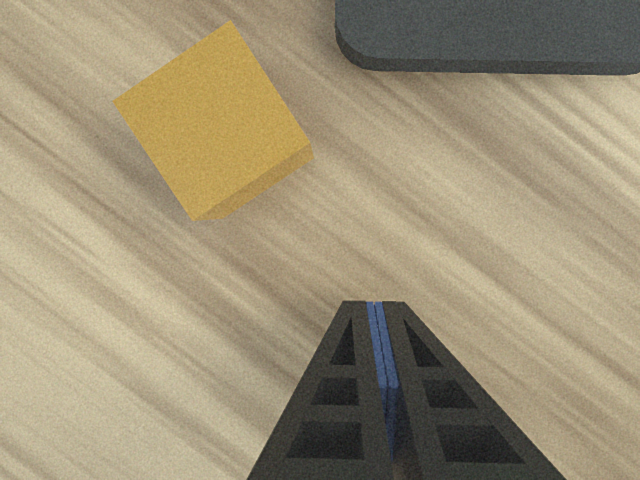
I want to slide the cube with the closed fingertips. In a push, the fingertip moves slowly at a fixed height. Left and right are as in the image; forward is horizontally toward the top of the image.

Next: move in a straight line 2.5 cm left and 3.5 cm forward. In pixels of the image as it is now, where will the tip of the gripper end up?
(252, 171)

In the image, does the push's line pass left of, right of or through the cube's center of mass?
Through it

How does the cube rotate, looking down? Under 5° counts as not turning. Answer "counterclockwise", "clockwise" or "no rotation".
no rotation
